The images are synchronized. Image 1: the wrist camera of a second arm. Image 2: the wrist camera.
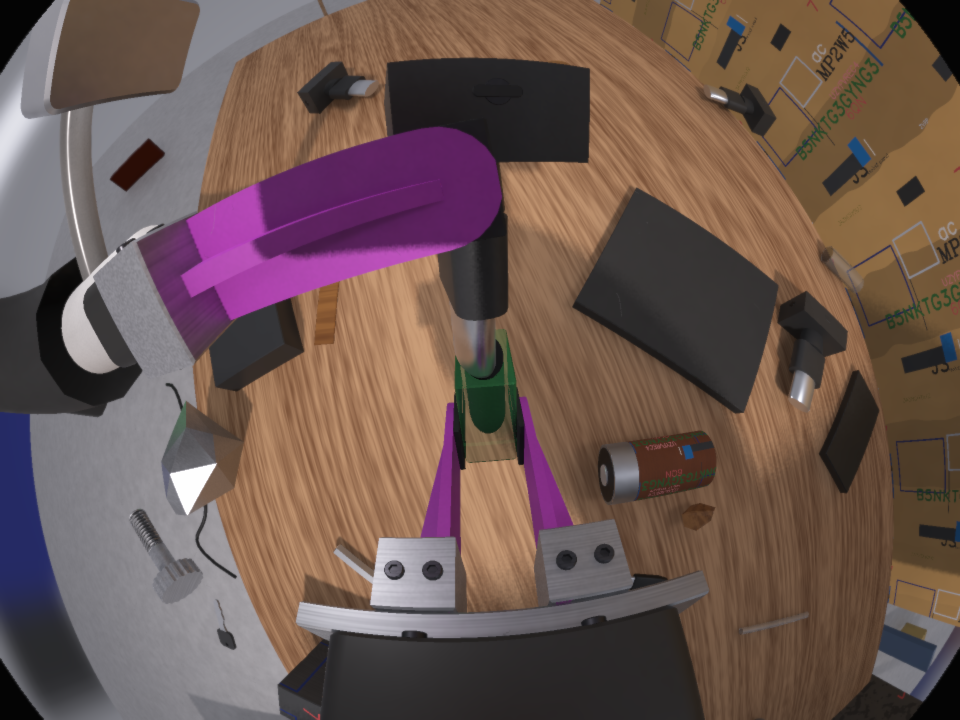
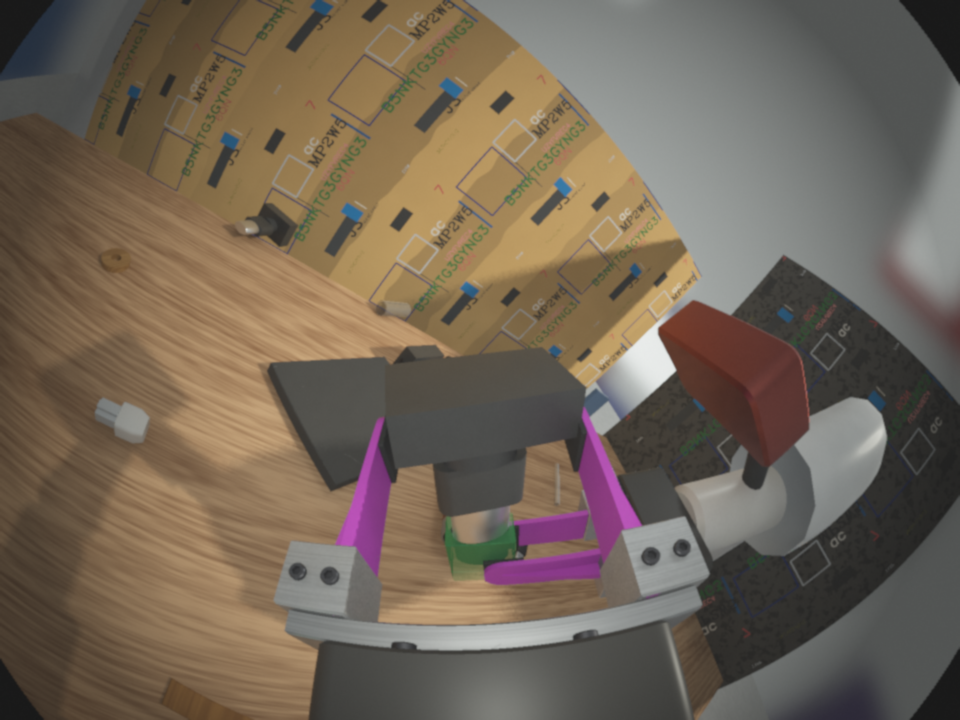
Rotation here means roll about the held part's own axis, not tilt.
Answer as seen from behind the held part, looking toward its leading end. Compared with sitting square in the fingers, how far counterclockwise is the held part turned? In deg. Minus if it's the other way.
13
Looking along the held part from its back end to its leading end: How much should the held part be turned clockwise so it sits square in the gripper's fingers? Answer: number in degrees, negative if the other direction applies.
13
